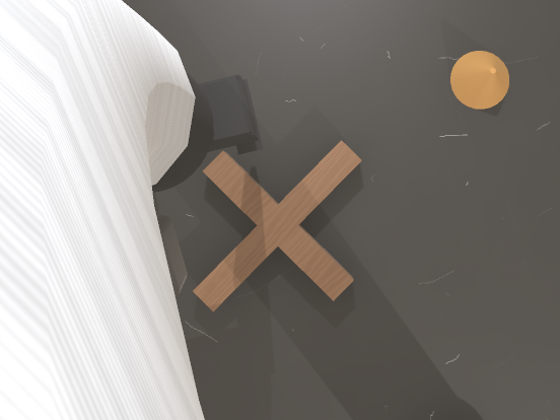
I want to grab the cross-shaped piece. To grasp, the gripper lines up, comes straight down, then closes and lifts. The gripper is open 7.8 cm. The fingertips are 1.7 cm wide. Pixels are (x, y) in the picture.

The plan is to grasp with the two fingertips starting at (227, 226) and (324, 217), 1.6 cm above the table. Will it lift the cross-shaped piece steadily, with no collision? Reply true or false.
true
